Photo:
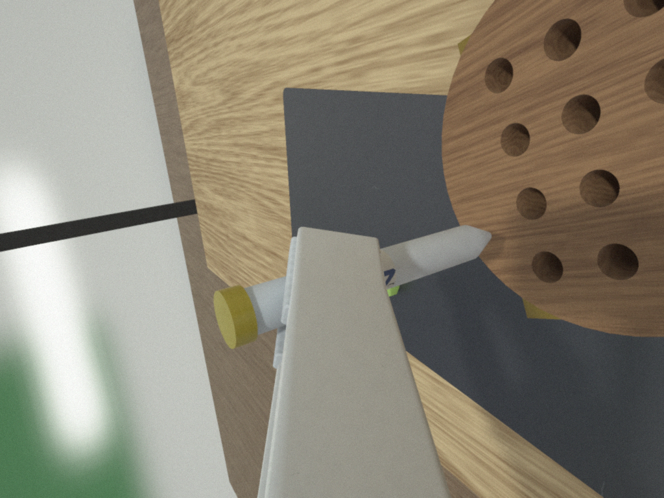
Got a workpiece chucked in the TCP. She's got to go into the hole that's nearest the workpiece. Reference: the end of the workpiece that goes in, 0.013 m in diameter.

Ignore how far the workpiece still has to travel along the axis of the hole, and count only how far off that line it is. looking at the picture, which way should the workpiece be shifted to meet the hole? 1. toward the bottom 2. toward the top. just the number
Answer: 2

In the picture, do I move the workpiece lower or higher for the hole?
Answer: Move it higher in the picture.
